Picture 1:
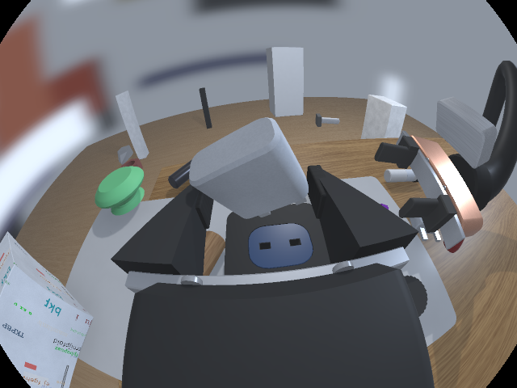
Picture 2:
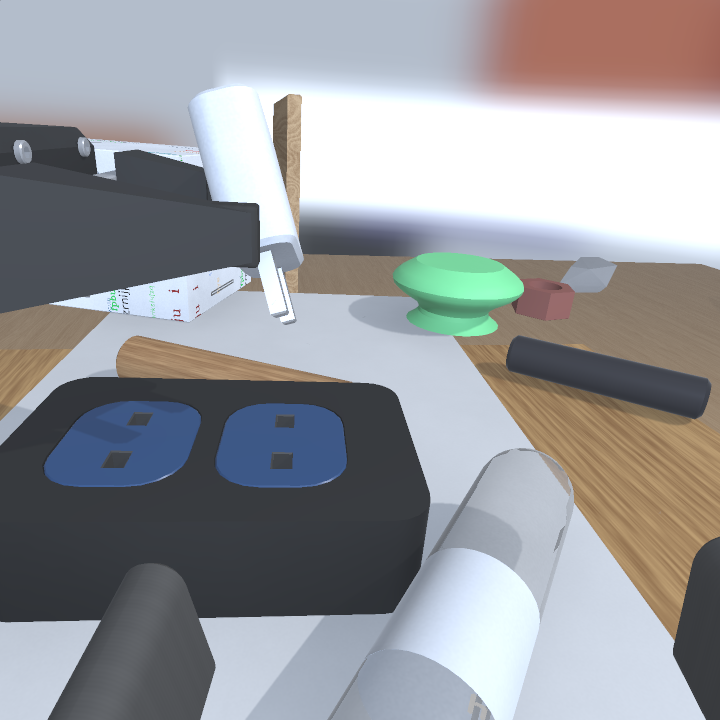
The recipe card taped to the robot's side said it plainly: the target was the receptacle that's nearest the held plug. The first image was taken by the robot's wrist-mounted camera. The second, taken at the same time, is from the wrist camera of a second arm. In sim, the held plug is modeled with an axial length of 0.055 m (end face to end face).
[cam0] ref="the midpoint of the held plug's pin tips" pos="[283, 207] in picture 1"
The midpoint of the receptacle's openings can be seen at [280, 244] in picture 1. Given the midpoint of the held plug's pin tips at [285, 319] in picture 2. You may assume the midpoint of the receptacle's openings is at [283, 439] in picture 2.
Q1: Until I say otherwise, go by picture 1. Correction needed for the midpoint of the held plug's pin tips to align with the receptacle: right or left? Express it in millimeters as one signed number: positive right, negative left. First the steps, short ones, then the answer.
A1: Tip at [283, 207], receptacle at [280, 244]
Gap along the axis ≈ 38.1 mm
Pushed straight in, it lands at [281, 243]
Its miss has a component of 1.6 px right
Scale that way ≈ 1.38 px/mm
Offset = 1.6 / 1.38 = 1.2 mm
Answer: -1.2

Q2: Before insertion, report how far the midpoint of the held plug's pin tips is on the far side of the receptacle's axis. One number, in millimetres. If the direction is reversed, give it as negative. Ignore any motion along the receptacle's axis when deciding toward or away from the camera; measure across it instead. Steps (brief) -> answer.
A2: Picture 1: tip at [283, 207], receptacle at [280, 244]
Picture 2: tip at [285, 319], receptacle at [283, 439]
Let g be the gap along the axis, d the offset away from picture 1's camera, and s the offset to the right in picture 1
s ≈ 1.2 mm
In picture 1 it looks 20.9 mm out along the axis: 0.54 g + 0.84 d - 0.01 s = 20.9
In picture 2 it looks 31.7 mm out along the axis: 0.85 g - 0.11 d - 0.52 s = 31.7
Solving: g = 38.1 mm, d = 0.4 mm
Answer: 0.4

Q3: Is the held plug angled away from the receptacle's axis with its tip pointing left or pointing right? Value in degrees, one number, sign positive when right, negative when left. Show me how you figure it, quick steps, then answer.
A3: Tip at [283, 207]
50 mm back along its center line: [233, 156]
If it were straight, that would be at [283, 121]
The difference has a component of 46.7 px left
At about 2.6 px/mm, that's 46.7 / 2.6 = 18.0 mm
Its back end leans asin(18.0 / 50) = 21° that way, so its tip points right
Answer: 21

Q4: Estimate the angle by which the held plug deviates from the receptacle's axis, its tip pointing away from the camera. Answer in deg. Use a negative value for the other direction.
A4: 22
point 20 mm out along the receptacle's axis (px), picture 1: [280, 227]
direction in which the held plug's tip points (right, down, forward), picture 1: [0.46, 0.42, 0.78]
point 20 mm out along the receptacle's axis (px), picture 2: [284, 378]
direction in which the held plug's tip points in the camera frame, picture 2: [0.26, 0.97, 0.00]
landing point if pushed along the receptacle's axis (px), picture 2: [283, 441]

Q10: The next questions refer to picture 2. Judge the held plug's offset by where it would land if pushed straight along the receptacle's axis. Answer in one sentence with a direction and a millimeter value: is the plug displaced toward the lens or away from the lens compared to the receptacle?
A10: It is displaced 1.2 mm toward the lens.
